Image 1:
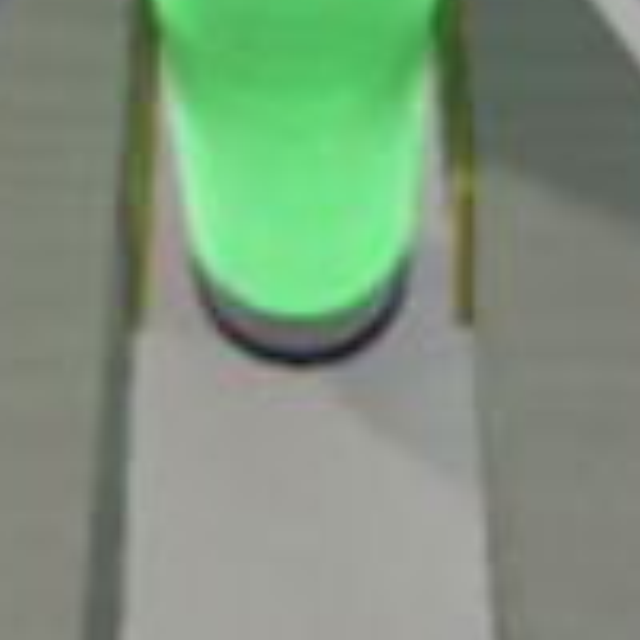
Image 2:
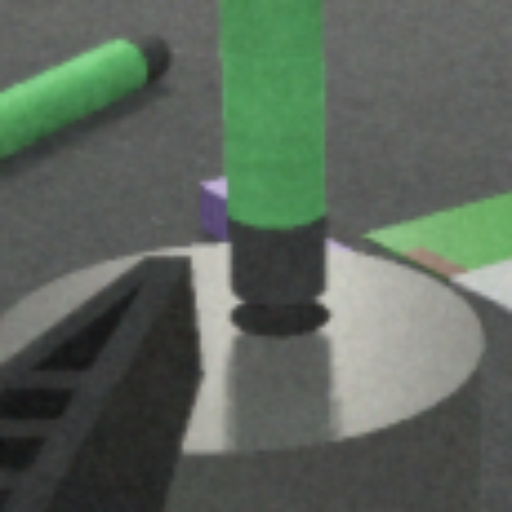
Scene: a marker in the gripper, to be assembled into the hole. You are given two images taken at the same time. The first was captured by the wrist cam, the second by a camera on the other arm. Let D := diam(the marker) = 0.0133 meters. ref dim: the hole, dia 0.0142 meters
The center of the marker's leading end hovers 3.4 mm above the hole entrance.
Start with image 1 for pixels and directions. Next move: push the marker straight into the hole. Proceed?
Yes. It's lined up and straight, so push it straight in.
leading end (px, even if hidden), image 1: (300, 250)
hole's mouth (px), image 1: (301, 262)
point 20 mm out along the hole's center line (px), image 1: (301, 190)
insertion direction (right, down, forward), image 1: [0.00, 0.33, 0.94]
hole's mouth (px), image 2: (280, 315)
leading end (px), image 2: (279, 292)
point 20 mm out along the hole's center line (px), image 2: (276, 182)
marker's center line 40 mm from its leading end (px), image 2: (271, 15)
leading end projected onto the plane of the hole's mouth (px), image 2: (279, 315)
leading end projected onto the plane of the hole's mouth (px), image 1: (300, 262)
